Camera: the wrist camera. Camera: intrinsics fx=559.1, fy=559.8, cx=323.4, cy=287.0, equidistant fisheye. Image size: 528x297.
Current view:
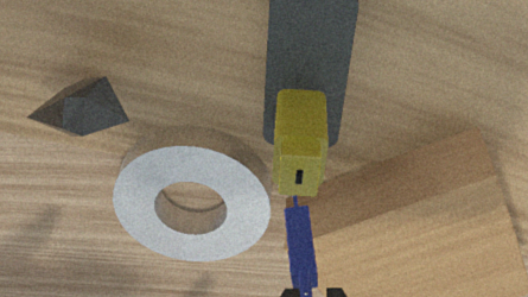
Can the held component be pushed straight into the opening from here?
Not yet. Tilt the held component's rear end 5° left, pivoting on its tip. Twist it 9° clockwise, as seen from its rear end. Move the held component 0.9 mm right and 4.4 mm towards the camera. Then push it straight in.
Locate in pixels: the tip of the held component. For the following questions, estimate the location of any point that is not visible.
[295, 201]
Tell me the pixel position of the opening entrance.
[299, 177]
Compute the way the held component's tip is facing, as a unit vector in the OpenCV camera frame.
[-0.11, -0.79, 0.60]
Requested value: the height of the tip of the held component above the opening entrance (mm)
5.0
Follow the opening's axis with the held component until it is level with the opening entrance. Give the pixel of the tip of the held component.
[295, 188]
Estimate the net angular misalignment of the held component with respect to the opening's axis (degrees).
5
